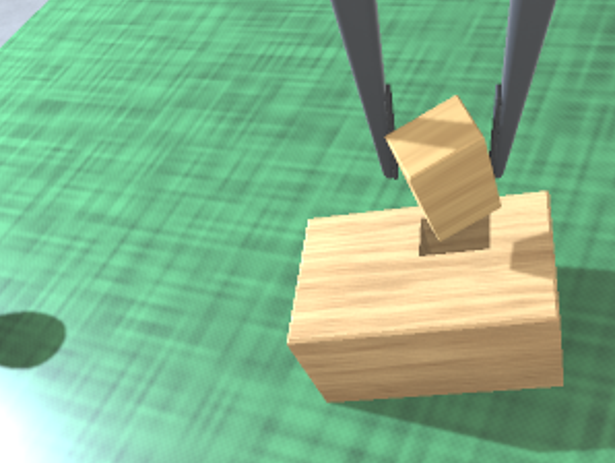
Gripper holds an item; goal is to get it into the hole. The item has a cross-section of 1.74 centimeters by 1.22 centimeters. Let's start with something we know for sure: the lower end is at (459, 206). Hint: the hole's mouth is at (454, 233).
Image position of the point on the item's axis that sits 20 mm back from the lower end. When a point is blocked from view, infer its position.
(443, 163)
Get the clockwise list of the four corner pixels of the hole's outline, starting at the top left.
(420, 218), (489, 210), (490, 248), (418, 256)
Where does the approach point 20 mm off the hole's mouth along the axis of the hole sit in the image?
(440, 175)
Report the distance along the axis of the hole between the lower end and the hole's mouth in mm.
10.3 mm
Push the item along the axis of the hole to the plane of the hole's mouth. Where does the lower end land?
(466, 234)
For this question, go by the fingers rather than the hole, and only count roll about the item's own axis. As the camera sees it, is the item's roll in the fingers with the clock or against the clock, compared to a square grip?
against the clock
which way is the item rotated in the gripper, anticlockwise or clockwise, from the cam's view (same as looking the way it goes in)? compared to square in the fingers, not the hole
anticlockwise
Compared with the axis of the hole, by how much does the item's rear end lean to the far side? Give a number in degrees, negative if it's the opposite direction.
-16
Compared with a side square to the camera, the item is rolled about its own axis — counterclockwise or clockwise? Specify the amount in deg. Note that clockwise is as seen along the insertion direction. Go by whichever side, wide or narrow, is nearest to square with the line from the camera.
8° counterclockwise
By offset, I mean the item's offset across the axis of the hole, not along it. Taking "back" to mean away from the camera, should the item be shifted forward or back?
back
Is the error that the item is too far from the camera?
No
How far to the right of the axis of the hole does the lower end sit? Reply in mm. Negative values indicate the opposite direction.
2.8
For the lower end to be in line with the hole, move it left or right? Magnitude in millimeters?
2.8 mm left
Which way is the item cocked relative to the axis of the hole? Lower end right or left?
right
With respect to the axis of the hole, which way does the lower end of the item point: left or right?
right
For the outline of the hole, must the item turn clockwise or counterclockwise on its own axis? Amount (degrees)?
25° clockwise
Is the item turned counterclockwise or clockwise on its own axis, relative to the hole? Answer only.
counterclockwise
